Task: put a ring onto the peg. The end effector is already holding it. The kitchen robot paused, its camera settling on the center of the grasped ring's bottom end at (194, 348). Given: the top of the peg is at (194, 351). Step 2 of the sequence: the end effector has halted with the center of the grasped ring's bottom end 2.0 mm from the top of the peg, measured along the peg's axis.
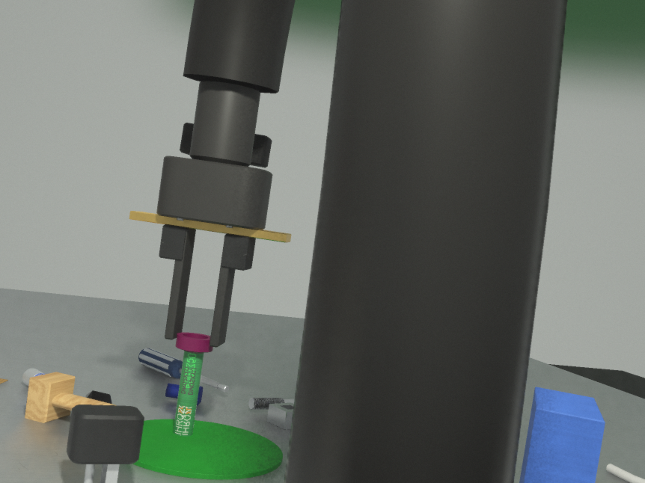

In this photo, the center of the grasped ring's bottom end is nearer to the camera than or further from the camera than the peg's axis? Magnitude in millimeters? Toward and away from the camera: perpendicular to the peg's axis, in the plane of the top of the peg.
Unclear from this view: probably between 6.0 mm nearer and 9.0 mm further. I'd look again from closer, or from another side.
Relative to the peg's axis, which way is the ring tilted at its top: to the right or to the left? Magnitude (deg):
0°
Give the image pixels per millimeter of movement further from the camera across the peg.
0.3
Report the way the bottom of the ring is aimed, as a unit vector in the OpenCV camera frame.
[-0.14, 0.99, 0.06]
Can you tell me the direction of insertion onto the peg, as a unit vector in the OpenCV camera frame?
[-0.14, 0.99, 0.06]
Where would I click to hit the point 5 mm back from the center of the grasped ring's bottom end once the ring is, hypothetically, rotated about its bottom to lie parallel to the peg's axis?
(194, 341)
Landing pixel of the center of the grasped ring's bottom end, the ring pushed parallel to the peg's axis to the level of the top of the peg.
(193, 351)
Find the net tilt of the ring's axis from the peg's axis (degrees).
0°
